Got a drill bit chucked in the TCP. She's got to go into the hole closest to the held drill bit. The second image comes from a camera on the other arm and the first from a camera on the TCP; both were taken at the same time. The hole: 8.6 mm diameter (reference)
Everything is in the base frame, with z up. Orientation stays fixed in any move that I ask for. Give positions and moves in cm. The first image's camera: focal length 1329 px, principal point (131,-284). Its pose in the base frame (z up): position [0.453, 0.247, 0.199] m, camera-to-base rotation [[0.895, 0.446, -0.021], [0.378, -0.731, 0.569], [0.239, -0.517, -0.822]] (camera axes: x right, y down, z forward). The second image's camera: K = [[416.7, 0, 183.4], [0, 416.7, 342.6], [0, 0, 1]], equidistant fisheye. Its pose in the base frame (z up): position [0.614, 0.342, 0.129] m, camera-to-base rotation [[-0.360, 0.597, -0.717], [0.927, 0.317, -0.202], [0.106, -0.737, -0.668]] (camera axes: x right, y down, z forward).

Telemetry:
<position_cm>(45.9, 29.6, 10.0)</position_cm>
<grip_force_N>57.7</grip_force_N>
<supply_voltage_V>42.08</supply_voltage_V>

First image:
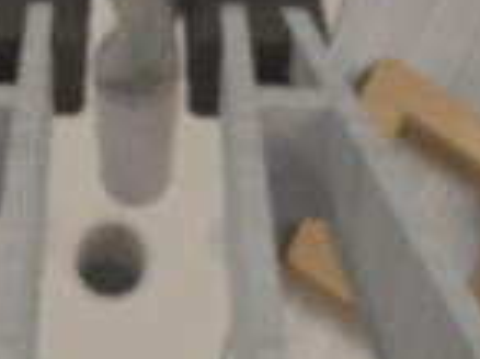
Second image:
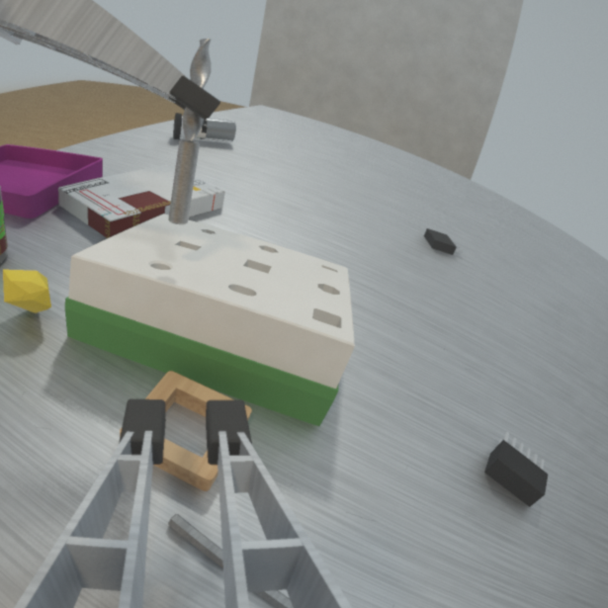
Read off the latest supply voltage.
42.08 V

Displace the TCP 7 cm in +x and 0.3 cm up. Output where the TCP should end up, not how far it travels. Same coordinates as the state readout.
(52.9, 29.6, 10.3)
